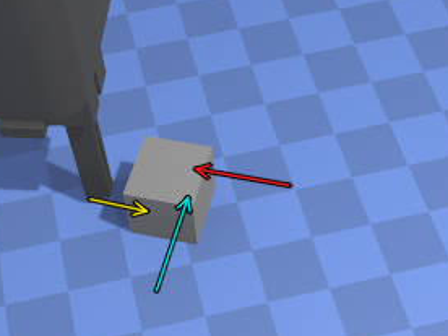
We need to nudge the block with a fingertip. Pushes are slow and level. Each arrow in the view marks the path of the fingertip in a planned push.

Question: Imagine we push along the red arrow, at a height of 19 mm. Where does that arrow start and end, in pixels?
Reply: From (289, 185) to (196, 169)

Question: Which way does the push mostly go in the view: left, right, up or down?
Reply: left

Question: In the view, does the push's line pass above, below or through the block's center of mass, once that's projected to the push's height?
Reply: Above it

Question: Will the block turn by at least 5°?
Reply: Yes
